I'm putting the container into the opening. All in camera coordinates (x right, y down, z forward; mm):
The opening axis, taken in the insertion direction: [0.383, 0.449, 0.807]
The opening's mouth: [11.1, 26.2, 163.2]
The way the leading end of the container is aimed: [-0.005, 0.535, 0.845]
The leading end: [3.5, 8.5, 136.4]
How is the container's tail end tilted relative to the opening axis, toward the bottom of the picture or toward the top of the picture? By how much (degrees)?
3.3 degrees up

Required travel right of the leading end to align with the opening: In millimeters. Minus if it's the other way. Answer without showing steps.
-5

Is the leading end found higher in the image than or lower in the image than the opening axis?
higher

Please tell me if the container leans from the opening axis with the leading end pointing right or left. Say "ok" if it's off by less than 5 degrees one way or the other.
left
